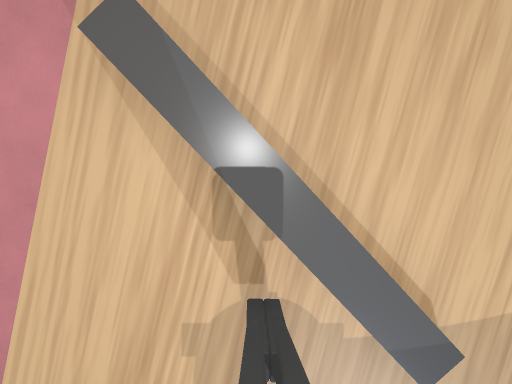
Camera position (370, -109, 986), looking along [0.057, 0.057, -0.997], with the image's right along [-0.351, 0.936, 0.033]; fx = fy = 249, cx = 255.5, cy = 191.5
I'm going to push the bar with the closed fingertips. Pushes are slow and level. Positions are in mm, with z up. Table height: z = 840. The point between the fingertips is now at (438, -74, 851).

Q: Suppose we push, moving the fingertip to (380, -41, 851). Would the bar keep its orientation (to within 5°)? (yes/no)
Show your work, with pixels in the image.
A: The push goes from (263, 309) to (355, 233).
In the image, it goes mostly right.
The center of mass is at (283, 202).
The push's line passes below the center of mass.
Pushing right, below the center of mass, turns it counterclockwise.
Answer: no
